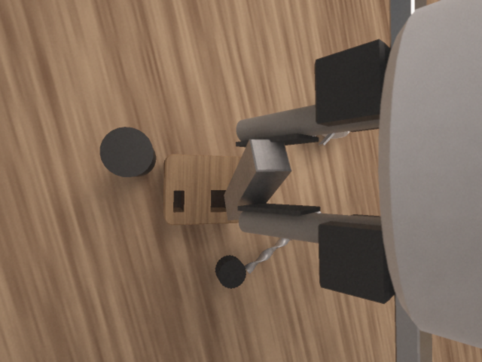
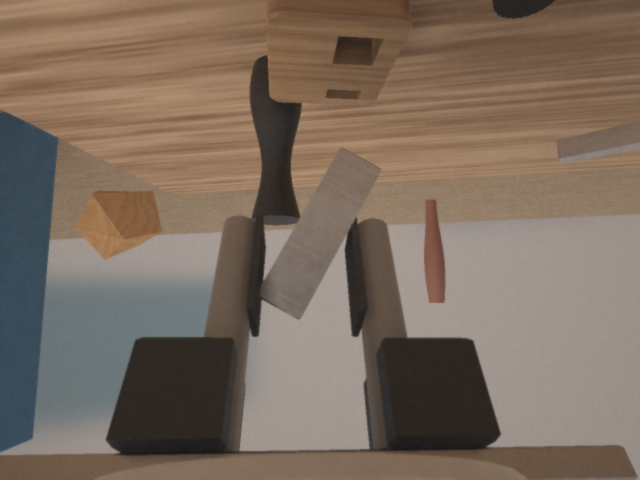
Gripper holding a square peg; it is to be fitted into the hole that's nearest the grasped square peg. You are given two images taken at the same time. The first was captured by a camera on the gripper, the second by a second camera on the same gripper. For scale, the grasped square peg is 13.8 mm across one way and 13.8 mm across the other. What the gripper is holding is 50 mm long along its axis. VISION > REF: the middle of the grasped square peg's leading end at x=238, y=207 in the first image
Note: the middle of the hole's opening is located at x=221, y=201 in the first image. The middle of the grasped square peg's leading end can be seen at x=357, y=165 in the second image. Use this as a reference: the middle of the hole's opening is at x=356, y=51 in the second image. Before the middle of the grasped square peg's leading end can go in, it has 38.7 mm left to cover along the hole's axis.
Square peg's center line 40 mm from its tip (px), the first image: x=262, y=167
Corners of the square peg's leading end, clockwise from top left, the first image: x=224, y=196, x=248, y=195, x=252, y=218, x=228, y=219
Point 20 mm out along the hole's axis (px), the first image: x=229, y=204
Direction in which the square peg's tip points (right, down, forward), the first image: [-0.24, 0.47, 0.85]
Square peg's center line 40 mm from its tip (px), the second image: x=294, y=278
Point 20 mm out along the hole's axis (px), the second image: x=358, y=109
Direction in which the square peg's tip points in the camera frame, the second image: [0.48, -0.86, 0.17]
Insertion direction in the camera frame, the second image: [-0.02, -0.99, 0.14]
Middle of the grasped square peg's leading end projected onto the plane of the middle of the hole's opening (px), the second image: x=354, y=50
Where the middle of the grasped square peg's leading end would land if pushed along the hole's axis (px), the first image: x=222, y=199

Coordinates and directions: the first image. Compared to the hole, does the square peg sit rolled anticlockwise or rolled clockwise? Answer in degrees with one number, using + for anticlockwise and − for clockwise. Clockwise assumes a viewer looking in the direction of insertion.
2

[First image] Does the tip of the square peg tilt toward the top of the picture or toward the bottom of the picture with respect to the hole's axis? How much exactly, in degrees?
Down, 30°
